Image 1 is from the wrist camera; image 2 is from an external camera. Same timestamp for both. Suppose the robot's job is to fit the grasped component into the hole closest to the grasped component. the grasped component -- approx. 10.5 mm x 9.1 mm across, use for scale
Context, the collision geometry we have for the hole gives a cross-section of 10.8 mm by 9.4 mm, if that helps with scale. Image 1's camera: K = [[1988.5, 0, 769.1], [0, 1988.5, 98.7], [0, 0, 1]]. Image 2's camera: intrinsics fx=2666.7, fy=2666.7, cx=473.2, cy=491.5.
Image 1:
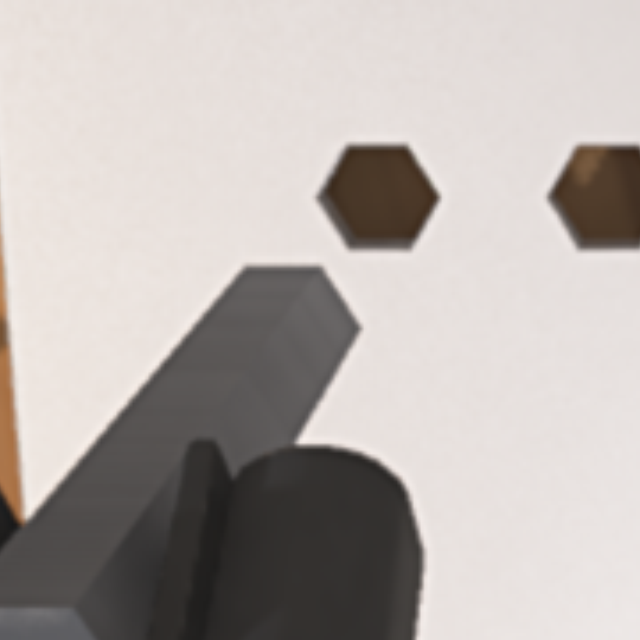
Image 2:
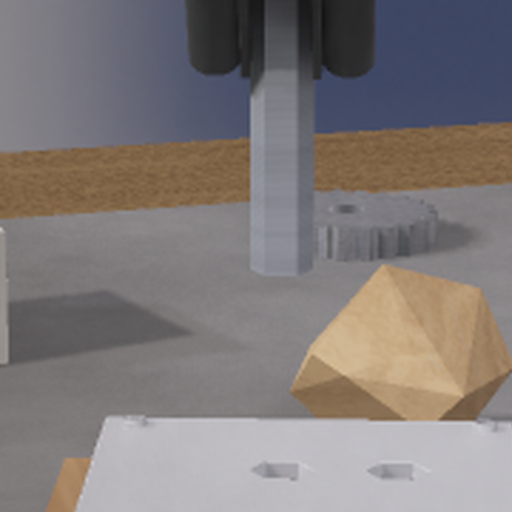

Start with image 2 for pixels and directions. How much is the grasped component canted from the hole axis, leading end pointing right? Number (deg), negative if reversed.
0
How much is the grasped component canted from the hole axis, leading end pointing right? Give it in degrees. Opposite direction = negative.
0
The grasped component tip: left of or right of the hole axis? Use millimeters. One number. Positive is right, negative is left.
0.0
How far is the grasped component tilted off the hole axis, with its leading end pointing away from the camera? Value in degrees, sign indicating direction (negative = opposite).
0
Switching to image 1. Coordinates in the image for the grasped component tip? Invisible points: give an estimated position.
[286, 328]
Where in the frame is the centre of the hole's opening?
[378, 197]
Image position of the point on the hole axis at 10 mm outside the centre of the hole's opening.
[356, 229]
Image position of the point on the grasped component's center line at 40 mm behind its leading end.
[103, 587]
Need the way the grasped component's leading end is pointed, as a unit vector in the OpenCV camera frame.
[-0.01, -0.21, 0.98]
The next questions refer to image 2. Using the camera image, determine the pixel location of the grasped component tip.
[281, 269]
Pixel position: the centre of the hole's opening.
[281, 469]
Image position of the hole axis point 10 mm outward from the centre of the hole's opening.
[281, 413]
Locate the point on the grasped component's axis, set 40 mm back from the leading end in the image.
[282, 28]
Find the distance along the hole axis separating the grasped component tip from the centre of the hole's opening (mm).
35.1 mm
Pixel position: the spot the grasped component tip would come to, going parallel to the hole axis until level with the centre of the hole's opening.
[281, 469]
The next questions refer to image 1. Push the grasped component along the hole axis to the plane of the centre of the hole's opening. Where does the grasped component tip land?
[378, 197]
